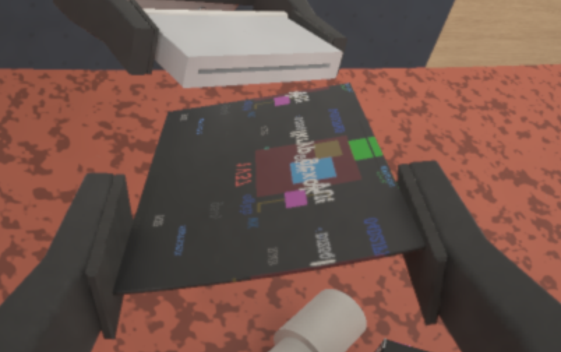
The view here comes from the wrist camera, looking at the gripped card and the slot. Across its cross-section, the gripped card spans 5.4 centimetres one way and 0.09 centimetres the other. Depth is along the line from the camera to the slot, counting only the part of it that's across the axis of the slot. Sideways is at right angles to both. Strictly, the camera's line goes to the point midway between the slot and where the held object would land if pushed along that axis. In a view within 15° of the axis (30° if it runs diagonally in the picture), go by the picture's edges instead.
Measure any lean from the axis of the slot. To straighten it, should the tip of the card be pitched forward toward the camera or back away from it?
The tip should be pitched forward toward the camera.
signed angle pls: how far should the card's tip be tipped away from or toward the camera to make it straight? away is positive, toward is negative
-32°
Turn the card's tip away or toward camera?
toward
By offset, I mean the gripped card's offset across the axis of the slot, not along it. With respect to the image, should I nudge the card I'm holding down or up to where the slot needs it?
up
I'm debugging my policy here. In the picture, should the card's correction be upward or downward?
Upward
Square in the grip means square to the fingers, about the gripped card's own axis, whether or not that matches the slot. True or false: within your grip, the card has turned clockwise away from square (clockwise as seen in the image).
False
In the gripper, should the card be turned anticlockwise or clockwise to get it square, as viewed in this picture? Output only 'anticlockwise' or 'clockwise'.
clockwise
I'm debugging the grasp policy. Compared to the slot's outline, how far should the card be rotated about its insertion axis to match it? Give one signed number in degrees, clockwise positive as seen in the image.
21°
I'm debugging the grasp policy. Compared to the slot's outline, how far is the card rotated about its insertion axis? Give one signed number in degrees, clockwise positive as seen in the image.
-21°
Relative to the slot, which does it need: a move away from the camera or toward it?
away
